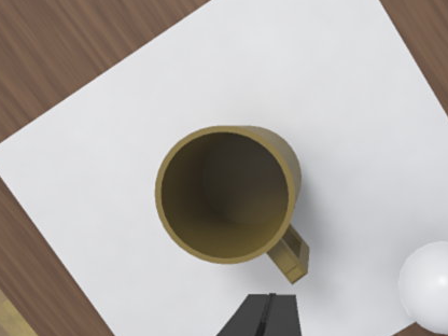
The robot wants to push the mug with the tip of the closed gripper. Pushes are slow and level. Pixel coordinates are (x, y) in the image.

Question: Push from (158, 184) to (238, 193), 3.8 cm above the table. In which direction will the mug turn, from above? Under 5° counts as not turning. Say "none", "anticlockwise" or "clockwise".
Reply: none
